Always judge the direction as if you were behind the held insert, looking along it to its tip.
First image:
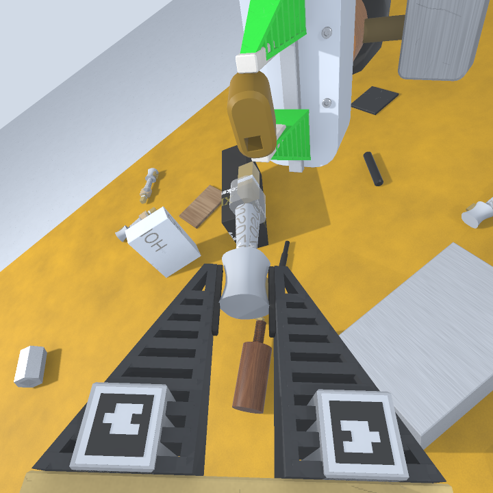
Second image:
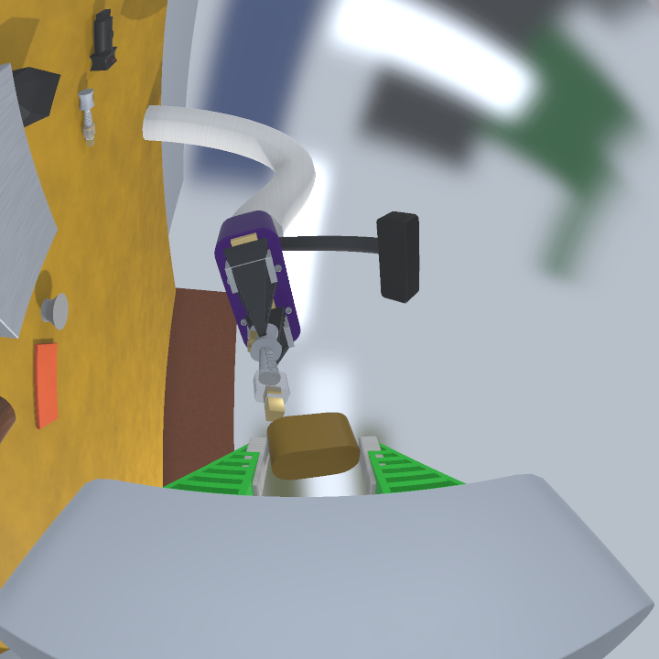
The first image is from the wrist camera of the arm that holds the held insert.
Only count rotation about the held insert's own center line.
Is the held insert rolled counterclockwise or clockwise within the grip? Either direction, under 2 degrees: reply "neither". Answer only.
Counterclockwise
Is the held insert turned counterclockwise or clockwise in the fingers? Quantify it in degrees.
29 degrees counterclockwise
